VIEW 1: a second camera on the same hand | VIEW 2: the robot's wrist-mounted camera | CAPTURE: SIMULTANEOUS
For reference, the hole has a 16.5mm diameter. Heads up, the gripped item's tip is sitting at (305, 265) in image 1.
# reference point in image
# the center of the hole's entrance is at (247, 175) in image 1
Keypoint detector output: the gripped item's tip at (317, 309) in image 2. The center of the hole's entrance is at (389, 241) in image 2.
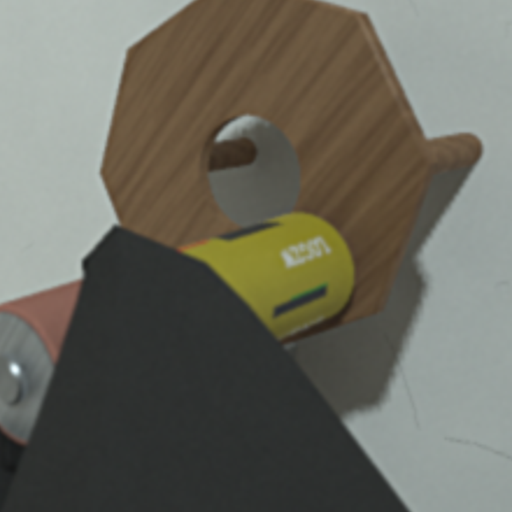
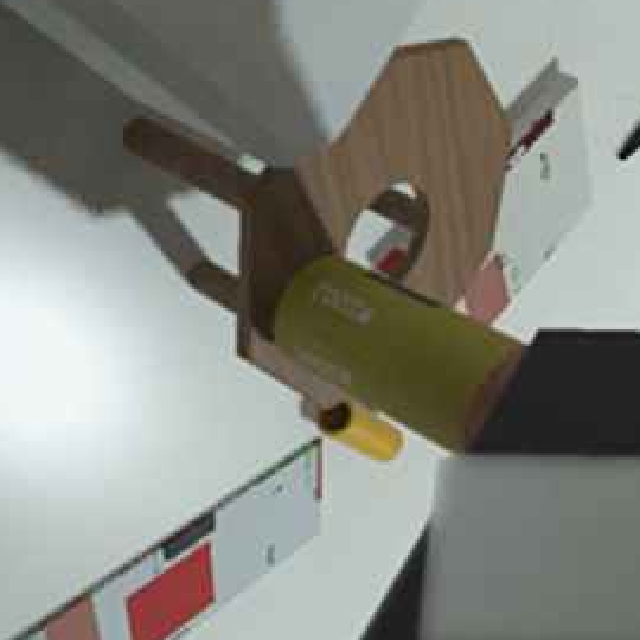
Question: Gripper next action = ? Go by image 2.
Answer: Swing the gripped item's rear end 2° toward the bottom of the picture and 3° to the far side, pivoting on its tip. Move the gripped item 11.9 mm toward the top of the picture and 9.3 mm to the far side. Then slide it straight in.
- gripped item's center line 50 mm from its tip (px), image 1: (13, 376)
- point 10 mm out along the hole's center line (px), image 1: (204, 183)
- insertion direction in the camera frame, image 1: [0.73, -0.13, 0.67]
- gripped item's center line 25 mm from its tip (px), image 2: (475, 391)
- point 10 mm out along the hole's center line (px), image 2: (447, 271)
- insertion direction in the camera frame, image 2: [-0.80, -0.41, 0.43]
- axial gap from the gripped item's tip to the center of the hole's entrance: 2.0 mm
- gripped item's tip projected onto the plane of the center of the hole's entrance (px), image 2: (305, 302)
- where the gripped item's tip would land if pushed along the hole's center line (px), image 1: (313, 263)

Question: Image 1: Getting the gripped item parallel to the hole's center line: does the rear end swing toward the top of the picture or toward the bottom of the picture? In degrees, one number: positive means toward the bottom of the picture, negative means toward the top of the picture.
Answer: -2

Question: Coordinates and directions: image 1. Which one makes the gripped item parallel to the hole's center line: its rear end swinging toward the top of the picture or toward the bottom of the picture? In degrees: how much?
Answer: up, 2°
